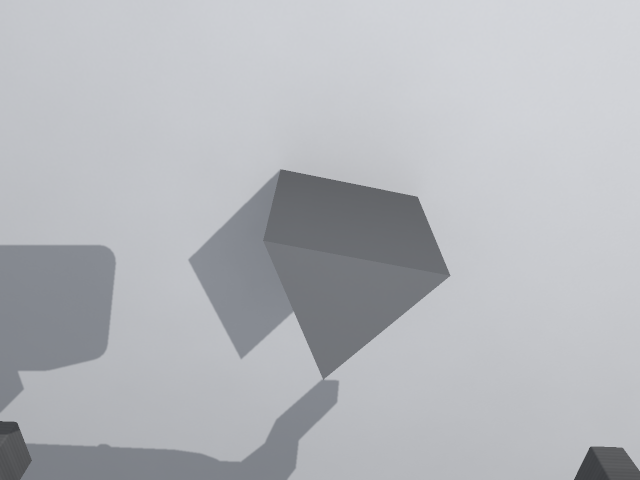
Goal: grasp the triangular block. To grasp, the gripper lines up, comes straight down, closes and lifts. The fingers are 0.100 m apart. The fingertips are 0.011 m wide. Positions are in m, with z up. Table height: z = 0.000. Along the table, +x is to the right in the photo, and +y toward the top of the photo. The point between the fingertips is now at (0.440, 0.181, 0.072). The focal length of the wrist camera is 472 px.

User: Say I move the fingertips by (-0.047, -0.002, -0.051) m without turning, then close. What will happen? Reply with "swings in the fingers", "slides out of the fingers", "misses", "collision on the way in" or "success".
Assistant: collision on the way in
